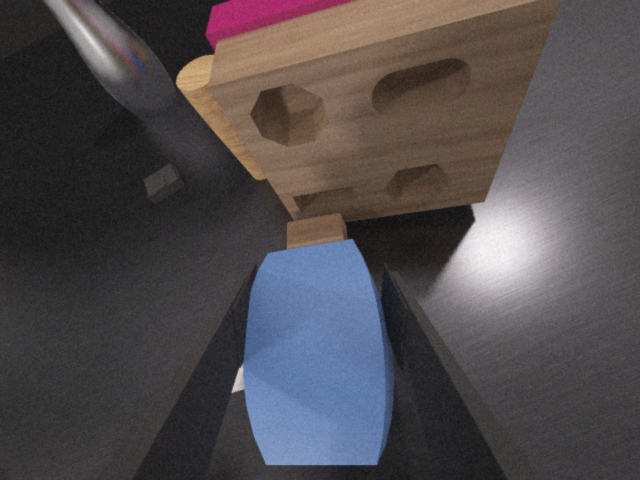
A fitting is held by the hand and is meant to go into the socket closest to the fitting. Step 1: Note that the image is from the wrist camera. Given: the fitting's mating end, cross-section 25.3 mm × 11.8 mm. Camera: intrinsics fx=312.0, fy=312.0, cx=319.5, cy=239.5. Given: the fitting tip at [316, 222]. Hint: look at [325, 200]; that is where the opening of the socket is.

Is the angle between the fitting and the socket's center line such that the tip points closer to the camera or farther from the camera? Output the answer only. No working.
Closer
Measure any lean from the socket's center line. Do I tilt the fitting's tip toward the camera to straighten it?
No.
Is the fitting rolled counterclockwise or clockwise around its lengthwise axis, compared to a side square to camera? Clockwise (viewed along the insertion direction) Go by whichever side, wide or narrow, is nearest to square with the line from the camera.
Counterclockwise
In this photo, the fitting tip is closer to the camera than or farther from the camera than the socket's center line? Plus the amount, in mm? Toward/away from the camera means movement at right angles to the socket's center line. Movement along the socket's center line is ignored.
4.4 mm farther
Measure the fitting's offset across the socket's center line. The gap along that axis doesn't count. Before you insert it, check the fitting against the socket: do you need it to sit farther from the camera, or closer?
Closer
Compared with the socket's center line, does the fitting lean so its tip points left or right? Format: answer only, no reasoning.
Left
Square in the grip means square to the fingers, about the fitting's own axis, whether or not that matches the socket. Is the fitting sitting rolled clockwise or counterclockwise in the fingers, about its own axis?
Counterclockwise
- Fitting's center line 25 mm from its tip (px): [319, 274]
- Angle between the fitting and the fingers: 46°
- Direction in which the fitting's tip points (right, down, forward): [-0.06, -0.91, 0.41]
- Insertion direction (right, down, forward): [-0.02, -0.89, 0.46]
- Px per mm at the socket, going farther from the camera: 1.2
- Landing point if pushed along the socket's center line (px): [316, 205]
